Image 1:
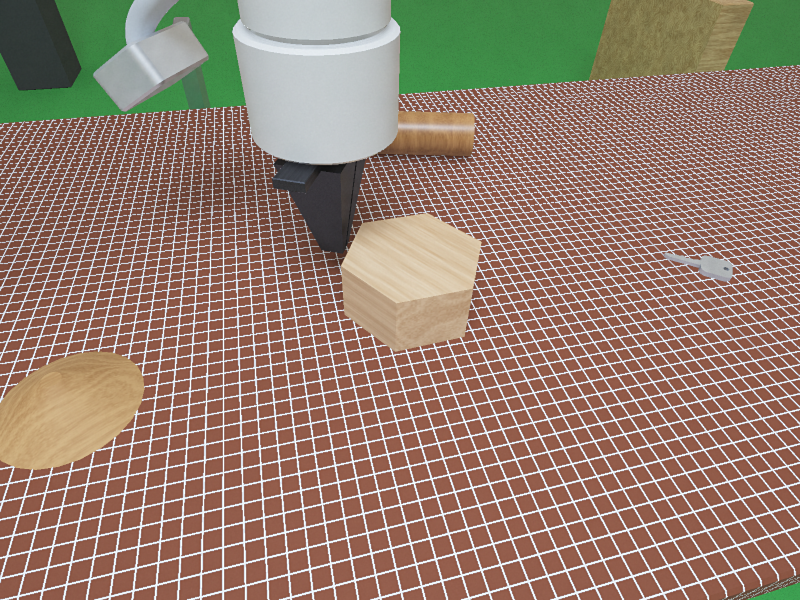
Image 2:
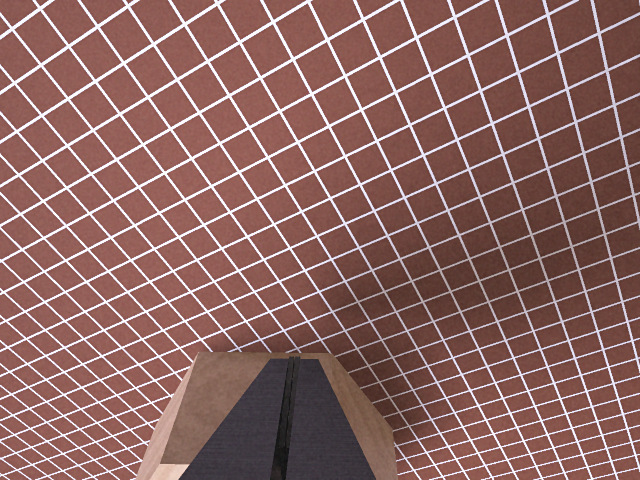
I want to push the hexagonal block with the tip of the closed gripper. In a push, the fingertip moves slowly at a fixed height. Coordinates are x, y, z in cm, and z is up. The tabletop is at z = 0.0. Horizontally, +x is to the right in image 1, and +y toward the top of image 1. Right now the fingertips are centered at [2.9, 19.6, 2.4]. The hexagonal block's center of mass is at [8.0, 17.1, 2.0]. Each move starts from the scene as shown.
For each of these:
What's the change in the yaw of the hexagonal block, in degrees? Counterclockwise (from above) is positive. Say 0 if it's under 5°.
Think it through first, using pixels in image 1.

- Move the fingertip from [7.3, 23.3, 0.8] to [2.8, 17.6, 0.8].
Center of mass: [412, 278]
Path: [401, 235] to [332, 285]
Looking along the push, its line passes 4.4 cm right of the center of mass.
Pushing on the right turns it counterclockwise.
Answer: 30

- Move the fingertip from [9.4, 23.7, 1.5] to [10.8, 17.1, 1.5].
Center of mass: [412, 278]
Path: [428, 225] to [455, 285]
Looking along the push, its line passes 2.8 cm left of the center of mass.
Pushing on the left turns it clockwise.
Answer: -39
